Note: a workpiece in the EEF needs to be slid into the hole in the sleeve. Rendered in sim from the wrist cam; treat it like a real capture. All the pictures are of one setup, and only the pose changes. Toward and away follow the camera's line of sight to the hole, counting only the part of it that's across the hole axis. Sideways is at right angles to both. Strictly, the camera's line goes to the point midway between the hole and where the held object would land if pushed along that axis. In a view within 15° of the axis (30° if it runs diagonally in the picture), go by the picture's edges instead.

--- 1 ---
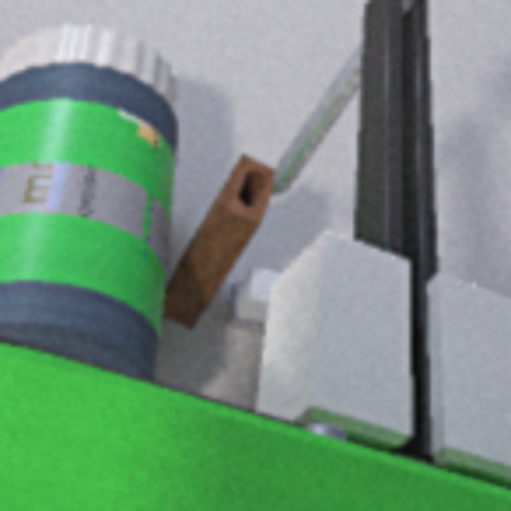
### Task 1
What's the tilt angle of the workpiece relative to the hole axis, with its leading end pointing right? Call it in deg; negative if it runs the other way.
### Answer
-1
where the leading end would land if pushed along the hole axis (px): [255, 217]

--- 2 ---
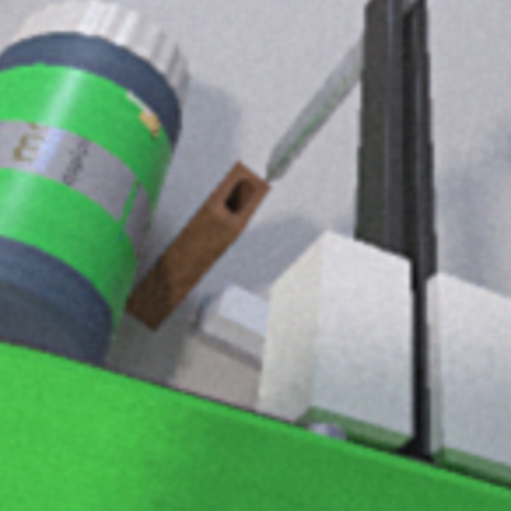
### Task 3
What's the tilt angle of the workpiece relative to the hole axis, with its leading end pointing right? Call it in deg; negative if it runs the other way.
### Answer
2
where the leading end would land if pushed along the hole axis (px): [246, 199]

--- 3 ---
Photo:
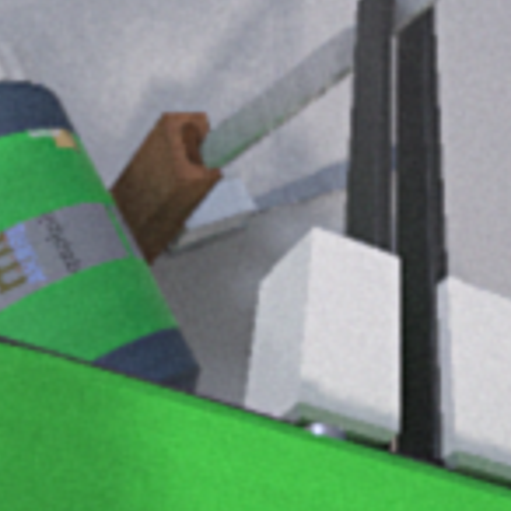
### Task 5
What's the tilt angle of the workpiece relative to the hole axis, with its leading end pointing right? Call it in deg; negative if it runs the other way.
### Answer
-13
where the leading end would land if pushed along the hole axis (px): [200, 164]

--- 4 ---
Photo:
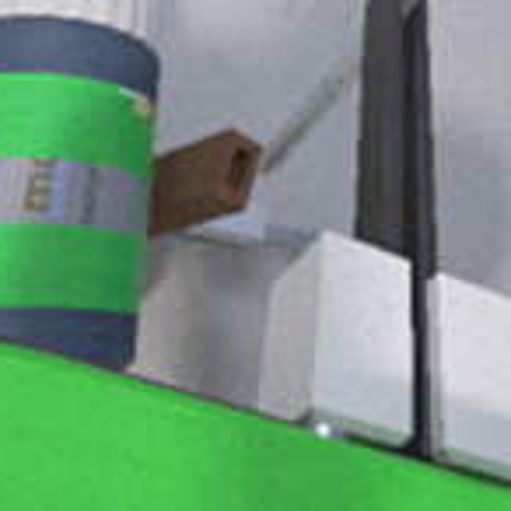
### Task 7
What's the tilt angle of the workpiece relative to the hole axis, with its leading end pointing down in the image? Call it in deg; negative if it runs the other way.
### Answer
21
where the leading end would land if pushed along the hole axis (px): [236, 175]

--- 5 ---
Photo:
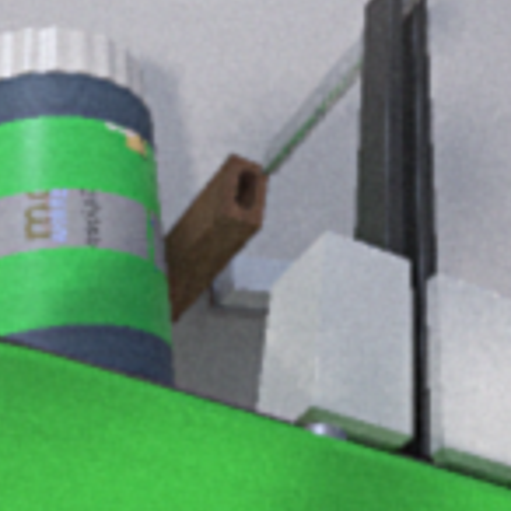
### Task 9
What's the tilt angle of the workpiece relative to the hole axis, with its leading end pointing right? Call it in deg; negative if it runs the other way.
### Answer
0
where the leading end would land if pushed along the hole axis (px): [246, 189]

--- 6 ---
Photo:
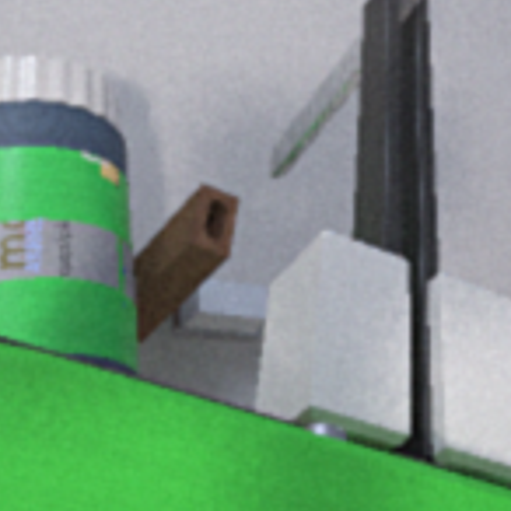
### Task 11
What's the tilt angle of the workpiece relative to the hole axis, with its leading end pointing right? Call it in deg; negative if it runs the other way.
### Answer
4
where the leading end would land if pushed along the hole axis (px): [223, 219]

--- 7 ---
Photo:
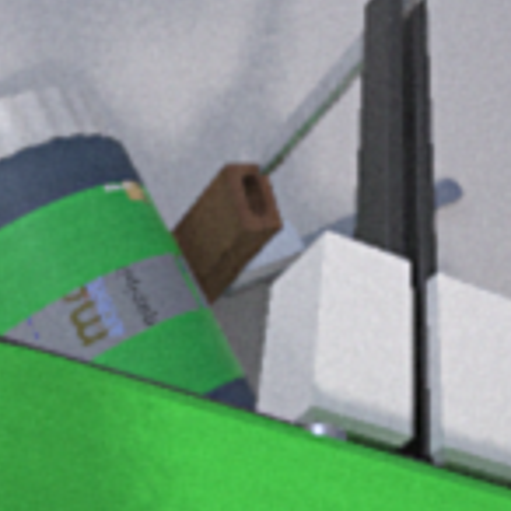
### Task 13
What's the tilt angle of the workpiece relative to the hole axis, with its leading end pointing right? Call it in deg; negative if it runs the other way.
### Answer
-1
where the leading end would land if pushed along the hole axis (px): [250, 180]

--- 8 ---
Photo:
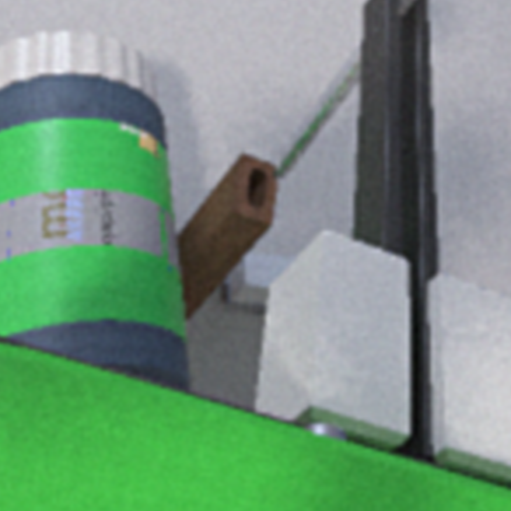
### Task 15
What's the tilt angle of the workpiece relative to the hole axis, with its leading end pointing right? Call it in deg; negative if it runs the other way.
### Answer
2
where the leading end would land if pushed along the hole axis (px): [256, 197]
